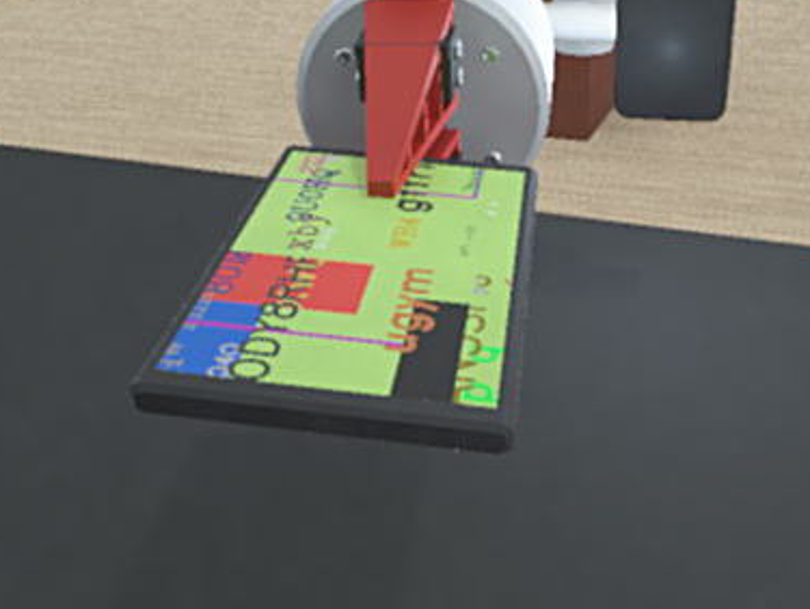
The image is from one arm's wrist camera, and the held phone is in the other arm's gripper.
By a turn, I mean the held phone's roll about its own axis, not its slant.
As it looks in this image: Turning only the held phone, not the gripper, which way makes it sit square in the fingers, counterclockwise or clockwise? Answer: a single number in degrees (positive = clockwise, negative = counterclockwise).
-5
